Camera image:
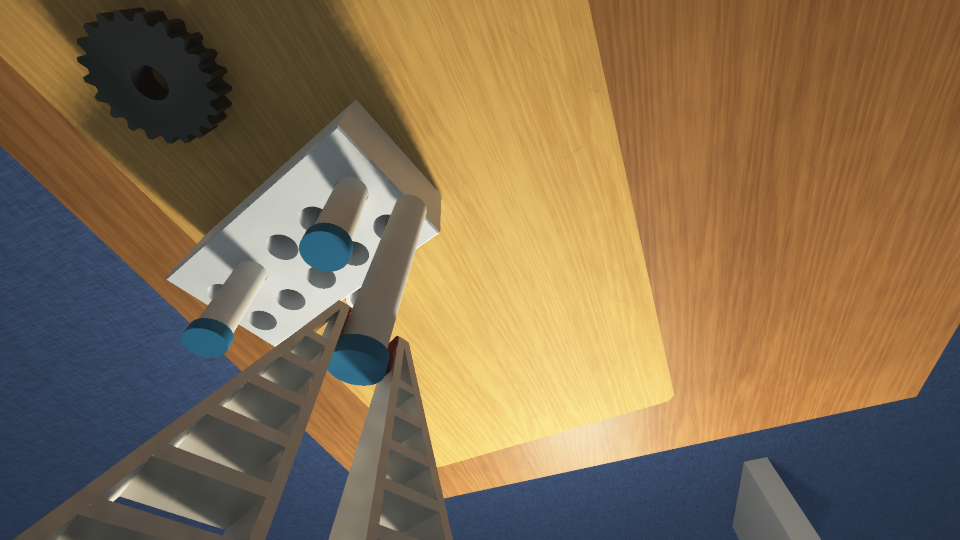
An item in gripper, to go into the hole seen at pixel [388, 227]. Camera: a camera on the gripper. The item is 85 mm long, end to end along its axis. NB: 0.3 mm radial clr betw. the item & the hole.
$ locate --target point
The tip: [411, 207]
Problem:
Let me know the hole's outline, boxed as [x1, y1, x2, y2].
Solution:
[373, 214, 404, 241]

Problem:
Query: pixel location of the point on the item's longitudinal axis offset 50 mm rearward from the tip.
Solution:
[384, 284]

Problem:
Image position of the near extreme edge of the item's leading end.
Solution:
[413, 195]

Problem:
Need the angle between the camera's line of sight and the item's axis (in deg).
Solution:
34°

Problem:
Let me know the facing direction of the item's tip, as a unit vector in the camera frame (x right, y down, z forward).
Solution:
[0.06, -0.65, 0.76]

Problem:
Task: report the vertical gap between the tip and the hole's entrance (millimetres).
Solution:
4.2 mm

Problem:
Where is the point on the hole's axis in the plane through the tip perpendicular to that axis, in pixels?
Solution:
[387, 232]

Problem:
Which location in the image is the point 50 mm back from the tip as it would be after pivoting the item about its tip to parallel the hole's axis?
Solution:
[400, 276]

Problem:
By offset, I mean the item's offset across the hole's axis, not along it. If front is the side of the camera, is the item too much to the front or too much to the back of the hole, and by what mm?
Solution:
Too much to the front, 15.3 mm.

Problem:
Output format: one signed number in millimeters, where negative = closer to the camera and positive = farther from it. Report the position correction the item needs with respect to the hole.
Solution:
15.3

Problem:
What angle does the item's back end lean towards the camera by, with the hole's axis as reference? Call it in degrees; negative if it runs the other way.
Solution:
-6

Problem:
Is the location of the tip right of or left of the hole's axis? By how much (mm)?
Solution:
right, 7.9 mm

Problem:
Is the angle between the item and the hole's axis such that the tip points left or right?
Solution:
right

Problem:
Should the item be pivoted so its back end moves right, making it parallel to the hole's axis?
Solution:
yes

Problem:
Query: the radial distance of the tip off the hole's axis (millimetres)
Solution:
17.2 mm
